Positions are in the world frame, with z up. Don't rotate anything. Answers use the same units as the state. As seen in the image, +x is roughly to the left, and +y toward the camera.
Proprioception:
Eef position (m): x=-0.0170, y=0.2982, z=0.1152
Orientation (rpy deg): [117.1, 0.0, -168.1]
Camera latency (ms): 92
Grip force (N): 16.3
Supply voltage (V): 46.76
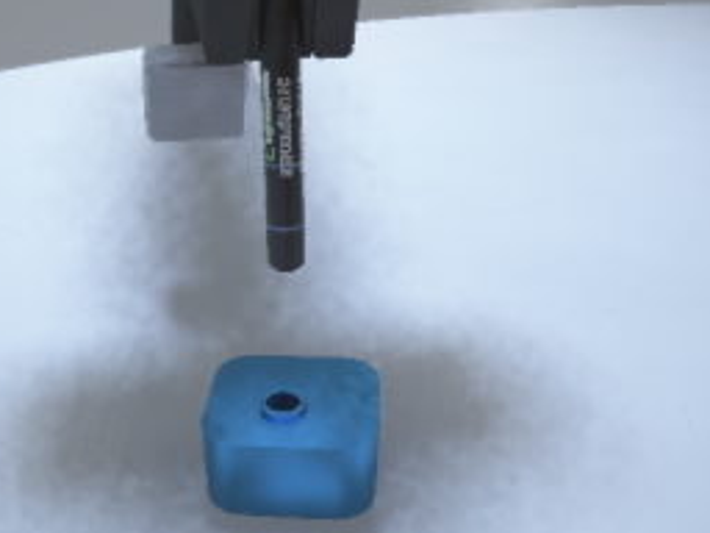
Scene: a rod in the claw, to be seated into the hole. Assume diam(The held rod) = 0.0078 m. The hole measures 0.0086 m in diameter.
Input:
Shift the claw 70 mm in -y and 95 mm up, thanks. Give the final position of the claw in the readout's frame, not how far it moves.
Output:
x=-0.0170, y=0.2282, z=0.2102
